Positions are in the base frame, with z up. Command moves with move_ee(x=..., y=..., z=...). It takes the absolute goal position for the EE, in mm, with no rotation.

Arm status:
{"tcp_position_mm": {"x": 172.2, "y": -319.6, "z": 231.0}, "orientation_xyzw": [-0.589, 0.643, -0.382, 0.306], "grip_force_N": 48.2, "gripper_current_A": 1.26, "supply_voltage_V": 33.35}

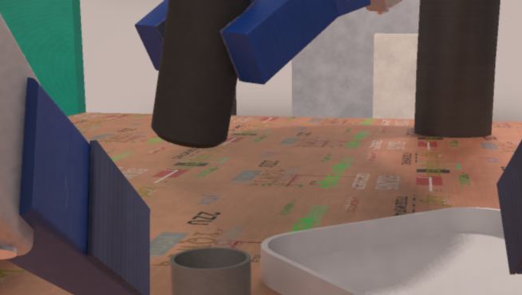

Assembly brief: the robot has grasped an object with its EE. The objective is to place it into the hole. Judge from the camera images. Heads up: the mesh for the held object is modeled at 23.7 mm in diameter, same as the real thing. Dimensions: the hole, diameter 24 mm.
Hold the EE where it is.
move_ee(x=172.2, y=-319.6, z=231.0)
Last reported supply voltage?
33.35 V
